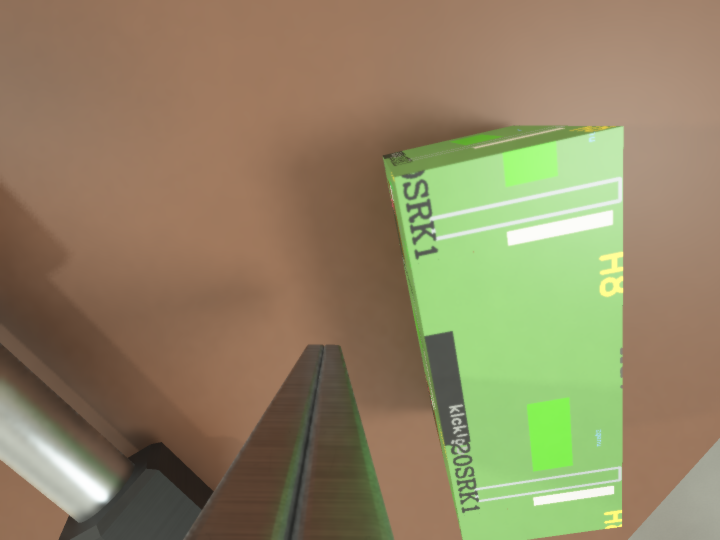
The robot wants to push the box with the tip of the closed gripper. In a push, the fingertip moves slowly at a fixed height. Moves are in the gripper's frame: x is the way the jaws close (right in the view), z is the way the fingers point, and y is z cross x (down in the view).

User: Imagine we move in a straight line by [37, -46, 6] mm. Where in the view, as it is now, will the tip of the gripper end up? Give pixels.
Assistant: [484, 180]

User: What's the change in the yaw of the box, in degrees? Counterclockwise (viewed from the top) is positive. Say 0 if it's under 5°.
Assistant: -23

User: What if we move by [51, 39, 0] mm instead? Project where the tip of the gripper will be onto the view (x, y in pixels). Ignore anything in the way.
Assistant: [492, 457]
